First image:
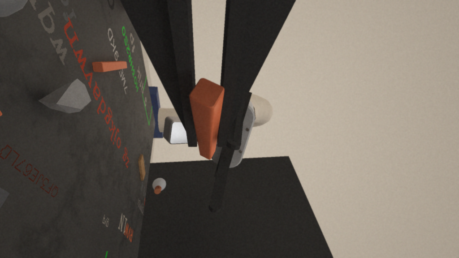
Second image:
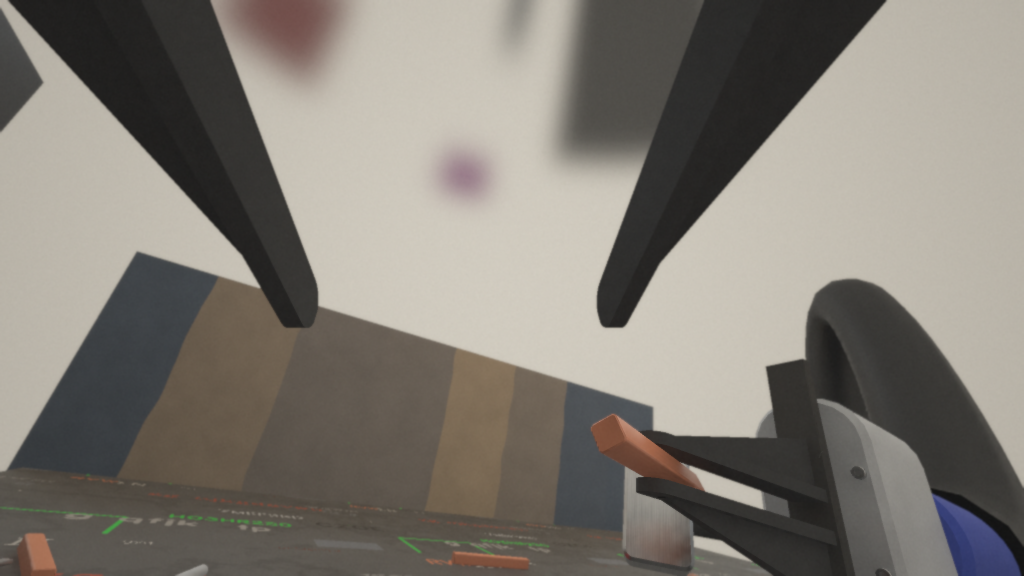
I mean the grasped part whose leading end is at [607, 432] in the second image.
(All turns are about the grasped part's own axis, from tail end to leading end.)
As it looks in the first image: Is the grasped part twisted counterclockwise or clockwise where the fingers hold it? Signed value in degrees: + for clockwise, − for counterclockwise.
27.5
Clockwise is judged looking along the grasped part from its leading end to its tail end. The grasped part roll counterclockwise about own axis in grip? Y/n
yes
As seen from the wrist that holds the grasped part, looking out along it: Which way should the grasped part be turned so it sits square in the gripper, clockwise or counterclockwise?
counterclockwise
